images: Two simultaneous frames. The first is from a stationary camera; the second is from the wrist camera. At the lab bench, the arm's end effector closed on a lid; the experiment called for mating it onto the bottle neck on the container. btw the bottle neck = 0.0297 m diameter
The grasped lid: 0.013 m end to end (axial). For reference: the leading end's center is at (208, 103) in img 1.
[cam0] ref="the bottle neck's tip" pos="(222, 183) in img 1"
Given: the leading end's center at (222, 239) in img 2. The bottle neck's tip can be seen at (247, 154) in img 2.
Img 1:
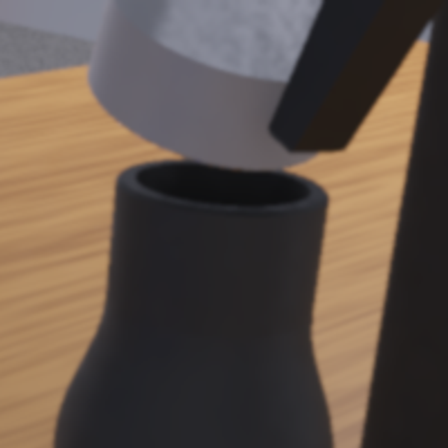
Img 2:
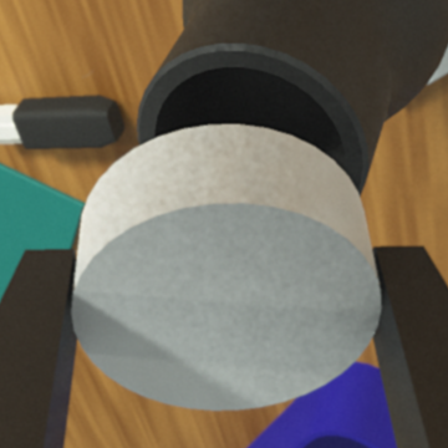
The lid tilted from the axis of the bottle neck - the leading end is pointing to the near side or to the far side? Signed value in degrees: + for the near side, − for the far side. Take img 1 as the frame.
-15
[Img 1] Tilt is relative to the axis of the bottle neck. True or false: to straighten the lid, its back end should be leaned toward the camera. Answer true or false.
false
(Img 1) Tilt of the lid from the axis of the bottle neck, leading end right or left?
left
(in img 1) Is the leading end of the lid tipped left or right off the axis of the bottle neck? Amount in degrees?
11° left
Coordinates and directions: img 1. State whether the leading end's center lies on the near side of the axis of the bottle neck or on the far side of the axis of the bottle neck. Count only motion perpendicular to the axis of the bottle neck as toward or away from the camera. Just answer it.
near side
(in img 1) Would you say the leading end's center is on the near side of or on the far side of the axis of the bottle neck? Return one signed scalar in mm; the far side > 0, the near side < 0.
-2.9
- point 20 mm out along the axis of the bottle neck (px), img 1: (239, 34)
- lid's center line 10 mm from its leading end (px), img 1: (230, 35)
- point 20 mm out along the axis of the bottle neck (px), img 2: (198, 261)
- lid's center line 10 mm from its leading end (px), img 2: (225, 300)
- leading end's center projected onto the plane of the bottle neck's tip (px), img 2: (248, 182)
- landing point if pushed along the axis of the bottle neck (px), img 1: (199, 186)
